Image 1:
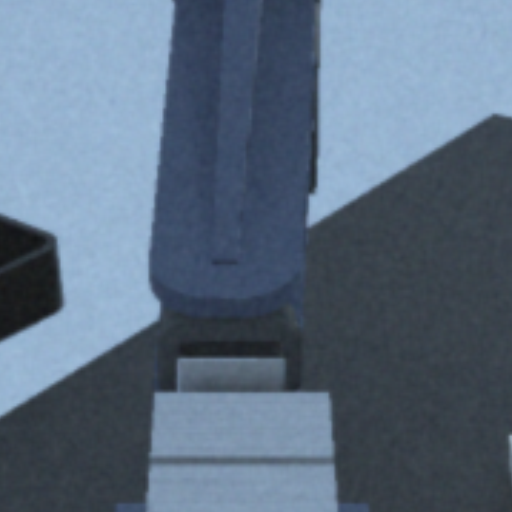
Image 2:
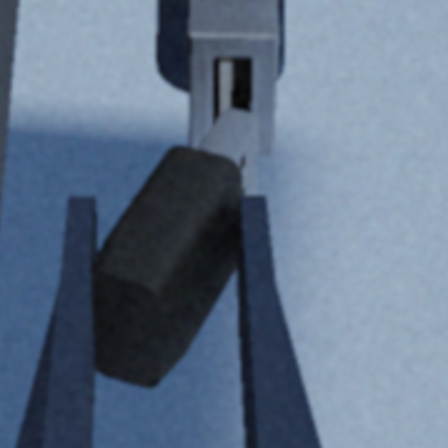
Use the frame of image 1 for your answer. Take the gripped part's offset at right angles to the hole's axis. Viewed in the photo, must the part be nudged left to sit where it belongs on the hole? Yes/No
No

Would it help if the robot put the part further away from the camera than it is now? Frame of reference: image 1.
Yes

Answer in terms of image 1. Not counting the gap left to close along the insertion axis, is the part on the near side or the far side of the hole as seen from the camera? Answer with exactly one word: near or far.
near

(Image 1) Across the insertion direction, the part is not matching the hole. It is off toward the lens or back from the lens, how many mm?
Toward the lens, 1.1 mm.

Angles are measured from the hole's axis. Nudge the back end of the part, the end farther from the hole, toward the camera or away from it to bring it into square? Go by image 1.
Toward the camera

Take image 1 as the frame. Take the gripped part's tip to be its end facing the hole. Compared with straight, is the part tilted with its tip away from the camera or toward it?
It's tilted with its tip toward the camera.

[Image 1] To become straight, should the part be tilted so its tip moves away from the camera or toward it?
It should be tilted so its tip moves away from the camera.
